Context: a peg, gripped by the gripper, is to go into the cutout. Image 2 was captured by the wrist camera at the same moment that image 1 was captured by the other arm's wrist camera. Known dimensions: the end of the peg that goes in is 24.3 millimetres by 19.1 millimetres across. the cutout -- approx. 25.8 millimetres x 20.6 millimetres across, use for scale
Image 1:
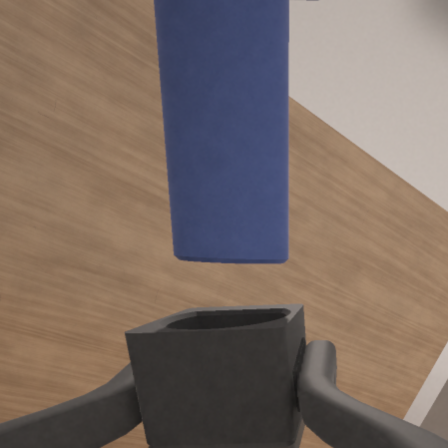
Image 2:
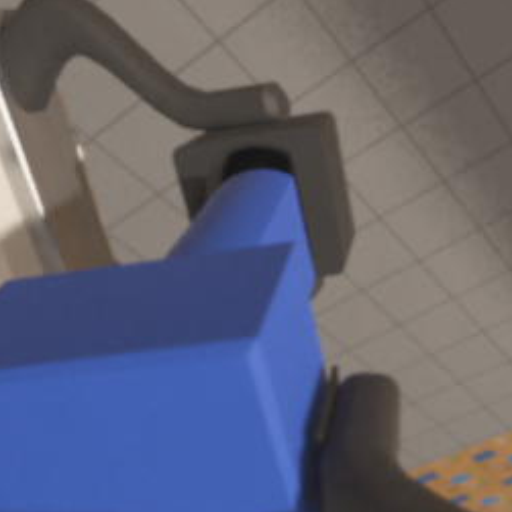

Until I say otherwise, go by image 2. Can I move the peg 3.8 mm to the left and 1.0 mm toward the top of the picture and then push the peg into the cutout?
No. Swing the peg's back end 5° toward the top of the picture, pivoting on its tip. Then make that move, and push it straight in.
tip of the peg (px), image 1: (233, 261)
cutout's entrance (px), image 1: (228, 315)
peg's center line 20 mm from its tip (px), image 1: (230, 163)
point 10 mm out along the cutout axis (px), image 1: (222, 270)
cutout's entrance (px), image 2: (261, 213)
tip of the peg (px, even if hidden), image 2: (269, 232)
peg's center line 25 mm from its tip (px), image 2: (244, 283)
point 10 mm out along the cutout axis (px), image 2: (251, 225)
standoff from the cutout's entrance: 11.8 mm
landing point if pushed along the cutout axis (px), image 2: (280, 217)
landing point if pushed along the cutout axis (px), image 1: (239, 312)
